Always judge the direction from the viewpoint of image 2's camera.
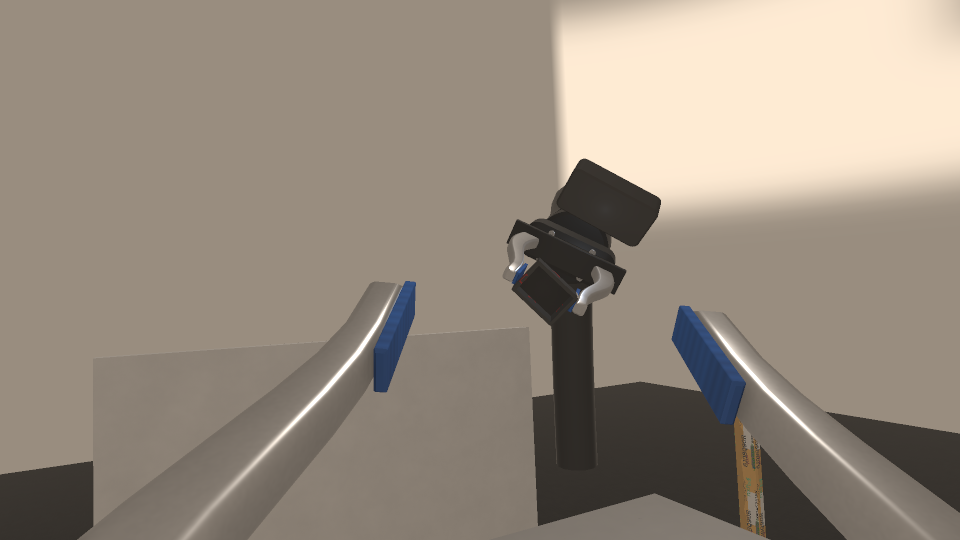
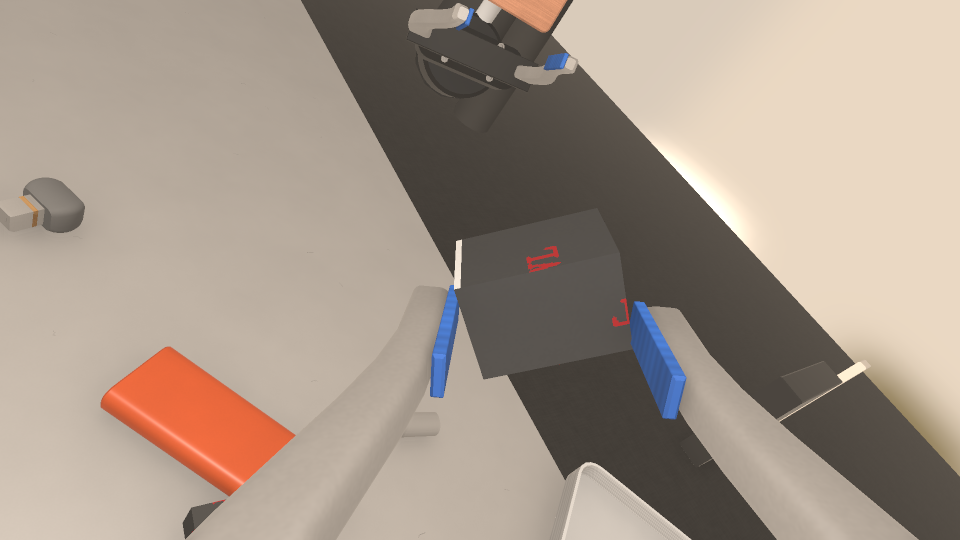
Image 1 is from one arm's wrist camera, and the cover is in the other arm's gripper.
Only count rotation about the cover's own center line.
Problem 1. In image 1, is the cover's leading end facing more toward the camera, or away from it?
Toward
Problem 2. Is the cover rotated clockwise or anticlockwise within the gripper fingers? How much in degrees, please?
18.1° anticlockwise
